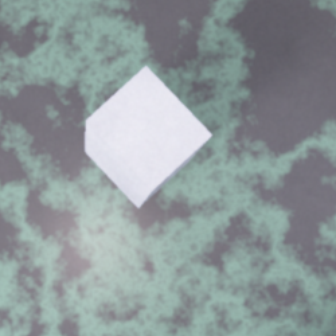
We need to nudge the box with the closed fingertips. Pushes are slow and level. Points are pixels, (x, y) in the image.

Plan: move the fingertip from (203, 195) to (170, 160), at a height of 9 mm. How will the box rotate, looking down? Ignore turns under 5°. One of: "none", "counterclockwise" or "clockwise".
counterclockwise
